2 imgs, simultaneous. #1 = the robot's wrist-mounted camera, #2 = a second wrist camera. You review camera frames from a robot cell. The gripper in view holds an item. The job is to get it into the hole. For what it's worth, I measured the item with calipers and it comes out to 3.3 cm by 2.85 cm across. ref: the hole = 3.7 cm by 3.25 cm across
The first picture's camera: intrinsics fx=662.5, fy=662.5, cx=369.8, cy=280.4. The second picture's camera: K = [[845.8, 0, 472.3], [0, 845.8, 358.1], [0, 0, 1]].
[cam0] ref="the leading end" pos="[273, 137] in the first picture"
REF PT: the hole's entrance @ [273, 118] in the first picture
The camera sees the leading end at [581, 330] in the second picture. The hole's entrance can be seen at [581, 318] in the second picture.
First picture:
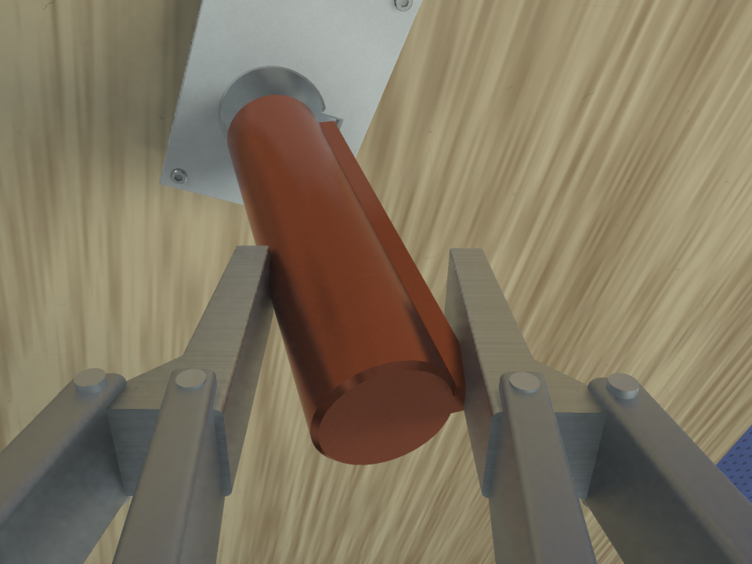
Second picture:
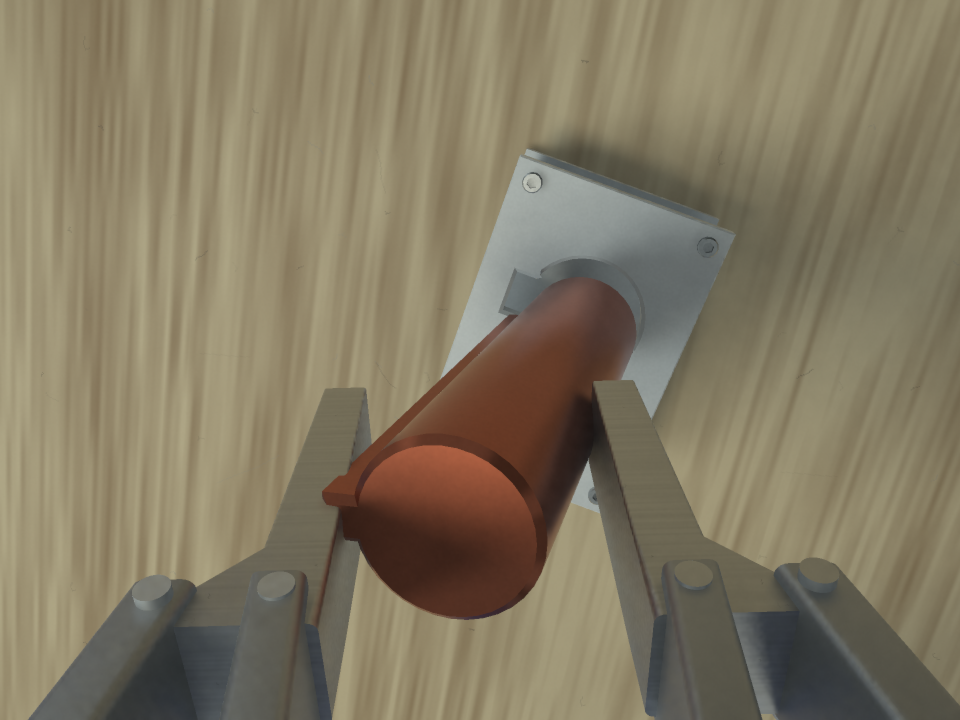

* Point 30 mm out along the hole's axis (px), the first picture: [274, 165]
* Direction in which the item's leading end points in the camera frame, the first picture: [-0.29, -0.62, 0.73]
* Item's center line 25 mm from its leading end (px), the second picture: [562, 357]
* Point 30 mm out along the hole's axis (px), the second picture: [581, 348]
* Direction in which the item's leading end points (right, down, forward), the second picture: [0.29, -0.28, 0.92]
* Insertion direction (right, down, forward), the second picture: [0.12, -0.29, 0.95]
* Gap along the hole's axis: 13 mm
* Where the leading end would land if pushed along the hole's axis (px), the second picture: [581, 318]
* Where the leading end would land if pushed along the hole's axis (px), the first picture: [272, 118]

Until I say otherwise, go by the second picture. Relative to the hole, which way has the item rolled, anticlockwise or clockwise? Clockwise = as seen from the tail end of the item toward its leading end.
Anticlockwise

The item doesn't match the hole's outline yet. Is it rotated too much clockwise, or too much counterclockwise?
It's rotated too much counterclockwise.

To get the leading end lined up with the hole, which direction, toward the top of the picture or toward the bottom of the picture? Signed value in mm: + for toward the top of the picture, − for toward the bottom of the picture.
0

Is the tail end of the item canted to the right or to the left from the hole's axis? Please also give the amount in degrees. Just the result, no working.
10° left

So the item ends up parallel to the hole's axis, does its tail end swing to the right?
Yes
